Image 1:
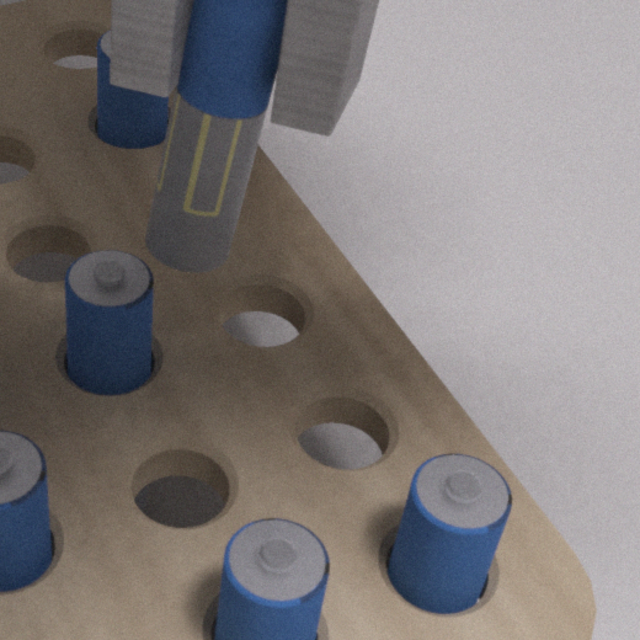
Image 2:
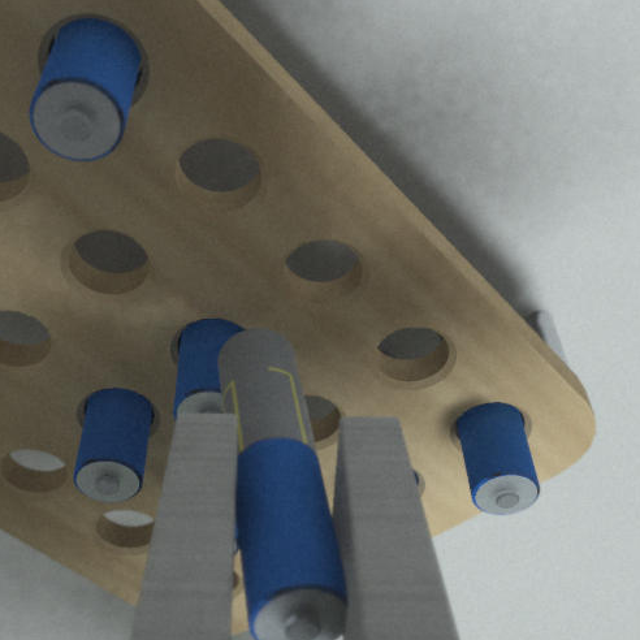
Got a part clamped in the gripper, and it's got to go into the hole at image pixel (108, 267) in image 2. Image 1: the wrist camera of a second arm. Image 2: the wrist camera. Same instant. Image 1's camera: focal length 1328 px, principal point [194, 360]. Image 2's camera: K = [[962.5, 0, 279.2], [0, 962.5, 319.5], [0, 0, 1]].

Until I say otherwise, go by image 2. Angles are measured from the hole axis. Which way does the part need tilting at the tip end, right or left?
Right
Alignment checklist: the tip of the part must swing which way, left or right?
right
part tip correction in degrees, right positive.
6
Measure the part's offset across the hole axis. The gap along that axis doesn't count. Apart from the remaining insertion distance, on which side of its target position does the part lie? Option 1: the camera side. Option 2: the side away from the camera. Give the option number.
2
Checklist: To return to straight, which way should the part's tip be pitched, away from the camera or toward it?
The tip should be pitched 7° toward the camera.
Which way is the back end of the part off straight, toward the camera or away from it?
Toward the camera, by 7°.
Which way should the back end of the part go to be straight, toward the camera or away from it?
Away from the camera, by 7°.
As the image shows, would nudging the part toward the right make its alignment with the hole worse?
Yes
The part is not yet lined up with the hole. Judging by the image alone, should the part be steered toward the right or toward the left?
Toward the left
